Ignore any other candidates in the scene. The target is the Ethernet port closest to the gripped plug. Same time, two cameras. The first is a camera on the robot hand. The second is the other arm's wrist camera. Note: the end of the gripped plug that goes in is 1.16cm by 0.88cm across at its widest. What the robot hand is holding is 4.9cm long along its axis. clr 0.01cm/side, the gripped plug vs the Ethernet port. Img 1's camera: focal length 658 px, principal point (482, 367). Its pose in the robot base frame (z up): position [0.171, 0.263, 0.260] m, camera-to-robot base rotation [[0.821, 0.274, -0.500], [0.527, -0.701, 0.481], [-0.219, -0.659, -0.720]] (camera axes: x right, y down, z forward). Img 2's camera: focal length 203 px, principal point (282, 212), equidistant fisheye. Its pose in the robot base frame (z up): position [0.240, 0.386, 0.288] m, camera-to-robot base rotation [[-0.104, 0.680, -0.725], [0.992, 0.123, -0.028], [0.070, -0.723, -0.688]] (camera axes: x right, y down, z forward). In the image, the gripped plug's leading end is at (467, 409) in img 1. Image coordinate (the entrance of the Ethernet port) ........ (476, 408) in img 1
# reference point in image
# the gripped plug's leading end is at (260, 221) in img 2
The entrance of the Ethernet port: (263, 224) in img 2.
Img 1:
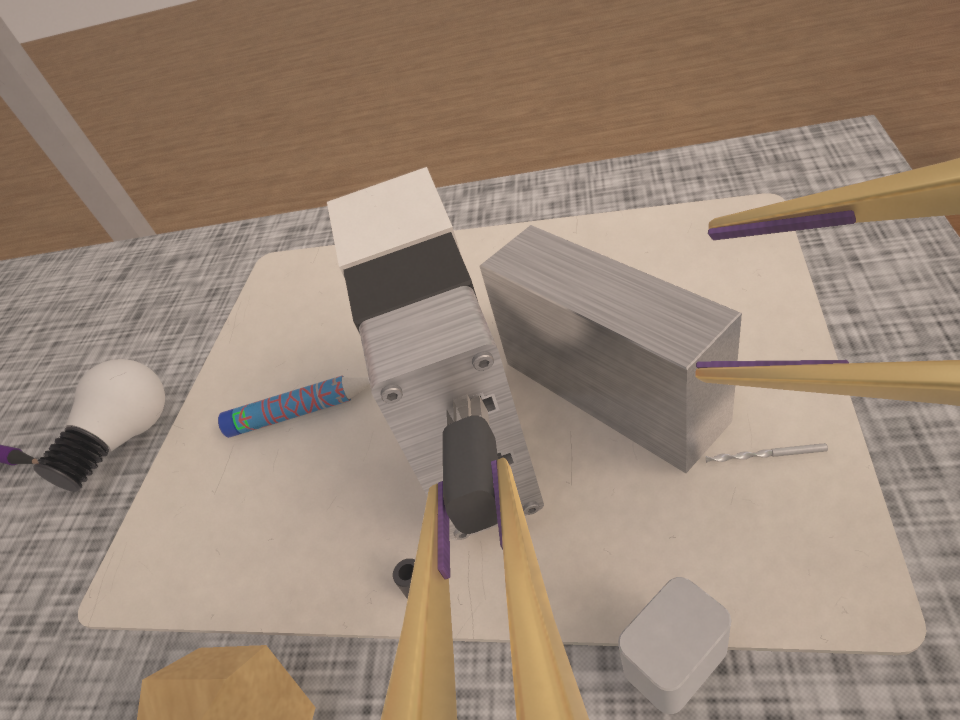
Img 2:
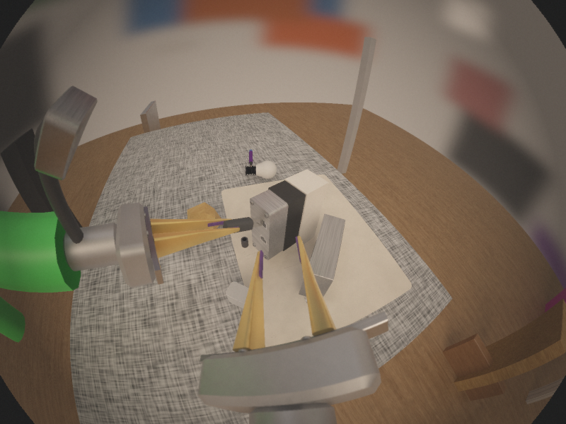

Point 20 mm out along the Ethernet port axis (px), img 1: (493, 455)
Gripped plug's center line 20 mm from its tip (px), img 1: (469, 446)
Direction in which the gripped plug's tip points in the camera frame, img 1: [-0.06, -0.48, 0.87]
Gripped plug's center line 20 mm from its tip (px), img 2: (247, 223)
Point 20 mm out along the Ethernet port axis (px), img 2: (250, 231)
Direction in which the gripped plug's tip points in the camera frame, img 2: [0.77, -0.11, 0.63]
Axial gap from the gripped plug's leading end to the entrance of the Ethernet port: 2.0 mm
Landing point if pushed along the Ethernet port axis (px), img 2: (261, 220)
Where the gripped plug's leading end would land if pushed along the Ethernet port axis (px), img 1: (465, 405)
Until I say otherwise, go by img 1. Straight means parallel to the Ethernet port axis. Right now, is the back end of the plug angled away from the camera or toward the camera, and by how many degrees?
Toward the camera, 17 degrees
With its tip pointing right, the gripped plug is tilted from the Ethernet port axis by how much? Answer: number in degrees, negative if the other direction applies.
8
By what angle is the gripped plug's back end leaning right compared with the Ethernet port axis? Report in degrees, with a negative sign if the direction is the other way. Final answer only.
-8
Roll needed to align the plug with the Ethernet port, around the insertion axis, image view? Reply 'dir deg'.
cw 8
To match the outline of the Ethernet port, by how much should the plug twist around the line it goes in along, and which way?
Clockwise, 8°.
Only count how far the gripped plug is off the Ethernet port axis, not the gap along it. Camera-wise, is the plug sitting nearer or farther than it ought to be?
nearer
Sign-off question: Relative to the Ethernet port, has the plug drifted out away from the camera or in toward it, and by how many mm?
In toward the camera, 3.4 mm
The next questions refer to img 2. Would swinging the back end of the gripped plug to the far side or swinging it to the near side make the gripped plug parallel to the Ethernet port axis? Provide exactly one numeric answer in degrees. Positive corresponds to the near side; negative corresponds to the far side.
-10
